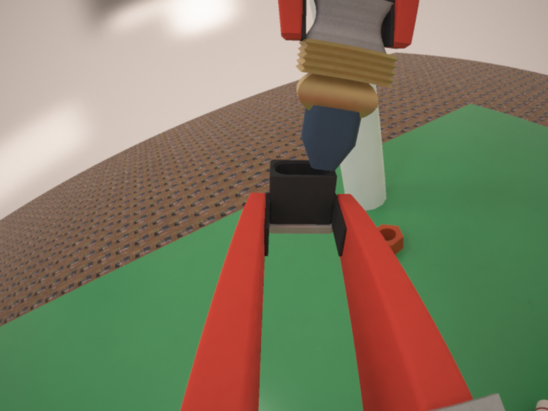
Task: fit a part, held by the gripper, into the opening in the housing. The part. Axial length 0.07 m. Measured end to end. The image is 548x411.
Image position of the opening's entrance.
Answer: (302, 167)

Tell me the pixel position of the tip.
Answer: (323, 167)

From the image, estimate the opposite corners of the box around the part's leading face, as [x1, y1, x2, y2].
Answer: [310, 164, 335, 171]

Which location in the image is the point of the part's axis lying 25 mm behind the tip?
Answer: (334, 109)

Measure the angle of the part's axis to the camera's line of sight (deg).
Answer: 69

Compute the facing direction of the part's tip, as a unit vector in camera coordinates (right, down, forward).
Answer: [-0.11, 0.86, 0.49]

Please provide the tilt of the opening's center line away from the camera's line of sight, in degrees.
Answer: 64

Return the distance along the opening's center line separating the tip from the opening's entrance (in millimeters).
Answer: 2.2

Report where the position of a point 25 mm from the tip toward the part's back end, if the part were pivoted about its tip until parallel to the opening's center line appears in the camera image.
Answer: (327, 109)

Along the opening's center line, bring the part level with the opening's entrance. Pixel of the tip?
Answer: (322, 172)

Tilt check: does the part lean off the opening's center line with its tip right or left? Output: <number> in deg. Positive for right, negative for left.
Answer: -6

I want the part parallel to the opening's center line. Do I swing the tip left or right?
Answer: Right

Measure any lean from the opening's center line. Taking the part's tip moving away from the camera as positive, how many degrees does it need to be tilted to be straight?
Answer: 5°

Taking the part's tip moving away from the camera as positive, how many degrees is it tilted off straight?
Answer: -5°

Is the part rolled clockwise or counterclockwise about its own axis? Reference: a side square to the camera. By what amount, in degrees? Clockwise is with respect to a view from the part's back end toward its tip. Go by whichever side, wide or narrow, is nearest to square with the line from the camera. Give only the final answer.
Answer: 12° counterclockwise

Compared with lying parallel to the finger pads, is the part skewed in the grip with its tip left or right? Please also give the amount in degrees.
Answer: 6° left

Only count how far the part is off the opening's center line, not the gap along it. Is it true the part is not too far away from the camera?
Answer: Yes

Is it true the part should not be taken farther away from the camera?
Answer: No

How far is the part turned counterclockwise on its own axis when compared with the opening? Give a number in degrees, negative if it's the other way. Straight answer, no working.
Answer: 0
